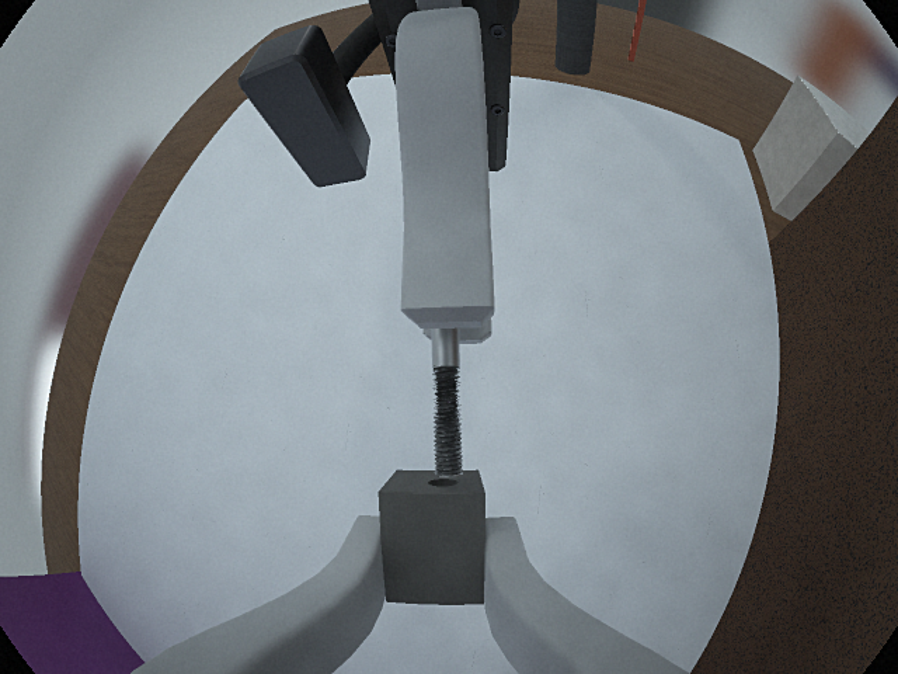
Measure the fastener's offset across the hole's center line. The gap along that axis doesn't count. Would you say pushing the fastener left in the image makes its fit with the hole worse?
No

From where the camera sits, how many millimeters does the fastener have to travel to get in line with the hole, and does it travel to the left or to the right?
1.3 mm, to the left

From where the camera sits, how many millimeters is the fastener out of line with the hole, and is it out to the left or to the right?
1.3 mm, to the right

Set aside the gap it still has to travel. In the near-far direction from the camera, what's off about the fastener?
It's too near the camera.

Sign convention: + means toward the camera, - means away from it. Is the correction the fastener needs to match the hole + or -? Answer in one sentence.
The correction is -.

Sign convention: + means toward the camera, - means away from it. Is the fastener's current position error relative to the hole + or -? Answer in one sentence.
The error is +.
